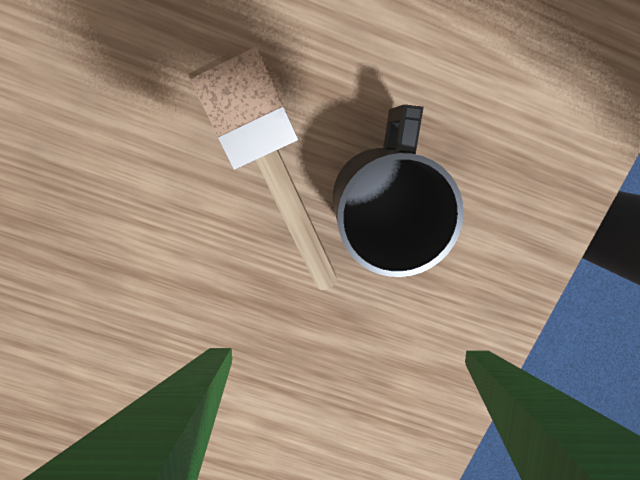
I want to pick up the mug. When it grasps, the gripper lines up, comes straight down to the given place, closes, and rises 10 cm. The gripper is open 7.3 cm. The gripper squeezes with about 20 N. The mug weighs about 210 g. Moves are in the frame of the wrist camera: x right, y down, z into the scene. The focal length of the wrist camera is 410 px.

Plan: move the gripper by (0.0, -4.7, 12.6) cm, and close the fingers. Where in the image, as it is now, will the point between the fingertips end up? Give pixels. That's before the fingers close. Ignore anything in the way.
(334, 223)

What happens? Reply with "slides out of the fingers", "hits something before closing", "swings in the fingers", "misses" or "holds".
holds

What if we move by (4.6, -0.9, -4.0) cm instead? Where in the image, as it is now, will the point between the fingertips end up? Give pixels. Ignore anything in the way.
(578, 364)

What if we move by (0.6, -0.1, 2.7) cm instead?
(359, 332)

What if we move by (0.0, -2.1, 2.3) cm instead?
(344, 280)
